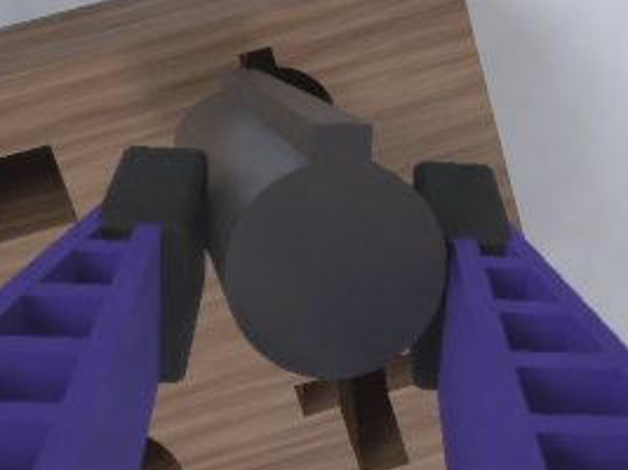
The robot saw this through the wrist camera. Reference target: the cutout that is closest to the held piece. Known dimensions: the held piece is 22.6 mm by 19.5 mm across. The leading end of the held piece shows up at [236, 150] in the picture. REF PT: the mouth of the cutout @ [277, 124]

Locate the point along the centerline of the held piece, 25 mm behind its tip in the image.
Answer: [254, 170]
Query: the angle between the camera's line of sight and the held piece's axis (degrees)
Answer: 9
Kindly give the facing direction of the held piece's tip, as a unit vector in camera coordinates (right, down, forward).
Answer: [-0.29, -0.10, 0.95]
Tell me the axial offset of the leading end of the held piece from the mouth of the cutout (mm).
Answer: 9.1
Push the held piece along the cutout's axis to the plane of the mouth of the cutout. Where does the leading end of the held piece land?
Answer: [239, 132]
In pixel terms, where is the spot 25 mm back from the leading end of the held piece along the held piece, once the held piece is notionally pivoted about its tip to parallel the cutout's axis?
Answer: [229, 207]
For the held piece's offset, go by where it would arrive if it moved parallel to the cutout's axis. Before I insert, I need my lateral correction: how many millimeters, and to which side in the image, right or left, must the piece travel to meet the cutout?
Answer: 6.1 mm, right
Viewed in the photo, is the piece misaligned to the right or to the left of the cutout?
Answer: Left
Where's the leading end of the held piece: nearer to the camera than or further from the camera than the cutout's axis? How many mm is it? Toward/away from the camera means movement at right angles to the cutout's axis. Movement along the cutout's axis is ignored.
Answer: 1.8 mm further
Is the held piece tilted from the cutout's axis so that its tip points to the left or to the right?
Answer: left
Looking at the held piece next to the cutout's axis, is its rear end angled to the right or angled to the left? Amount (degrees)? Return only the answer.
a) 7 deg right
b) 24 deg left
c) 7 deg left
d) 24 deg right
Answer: a
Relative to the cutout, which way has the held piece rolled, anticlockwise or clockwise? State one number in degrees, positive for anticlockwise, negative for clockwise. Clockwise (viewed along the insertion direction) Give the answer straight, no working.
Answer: -19
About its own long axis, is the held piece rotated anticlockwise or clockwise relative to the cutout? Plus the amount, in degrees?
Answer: 19 deg clockwise
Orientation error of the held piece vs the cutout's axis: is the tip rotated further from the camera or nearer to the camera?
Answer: further
